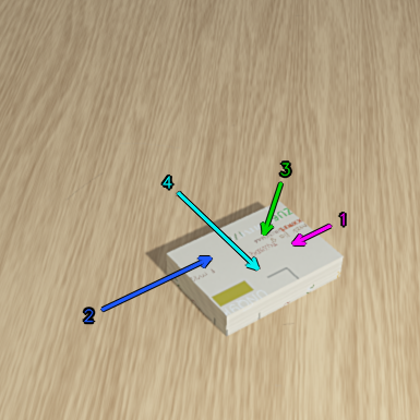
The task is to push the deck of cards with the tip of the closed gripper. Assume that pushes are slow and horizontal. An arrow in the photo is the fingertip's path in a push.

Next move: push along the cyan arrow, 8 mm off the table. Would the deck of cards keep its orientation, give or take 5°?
Yes
